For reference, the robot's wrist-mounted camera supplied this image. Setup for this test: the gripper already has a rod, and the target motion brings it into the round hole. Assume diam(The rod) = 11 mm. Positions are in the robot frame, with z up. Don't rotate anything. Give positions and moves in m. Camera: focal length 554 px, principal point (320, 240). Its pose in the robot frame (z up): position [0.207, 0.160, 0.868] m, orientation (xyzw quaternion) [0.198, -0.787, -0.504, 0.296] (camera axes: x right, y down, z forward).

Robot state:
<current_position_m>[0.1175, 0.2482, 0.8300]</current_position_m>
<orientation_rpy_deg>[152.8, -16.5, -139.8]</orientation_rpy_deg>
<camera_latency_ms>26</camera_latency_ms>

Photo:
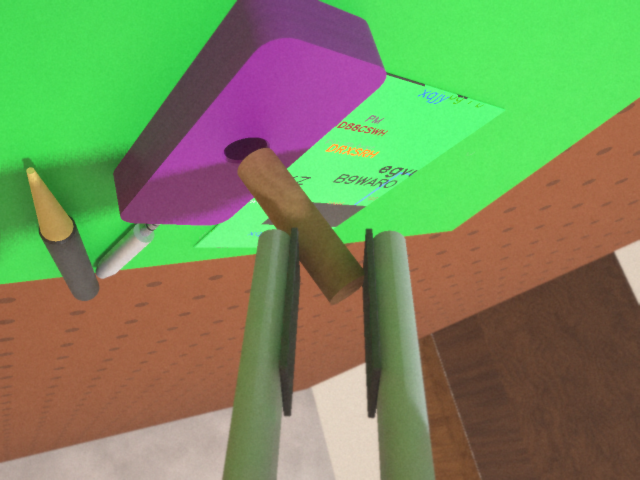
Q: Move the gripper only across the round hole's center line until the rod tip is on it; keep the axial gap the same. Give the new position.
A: [0.1187, 0.2493, 0.8300]
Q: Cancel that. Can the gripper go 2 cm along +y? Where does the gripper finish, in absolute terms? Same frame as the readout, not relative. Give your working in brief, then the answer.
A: Now at [0.1175, 0.2482, 0.8300]
Move by [0.0000, 0.0200, 0.0000]
x: 0.1175 + 0.0000 = 0.1175
y: 0.2482 + 0.0200 = 0.2682
z: 0.8300 + 0.0000 = 0.8300
Final answer: [0.1175, 0.2682, 0.8300]
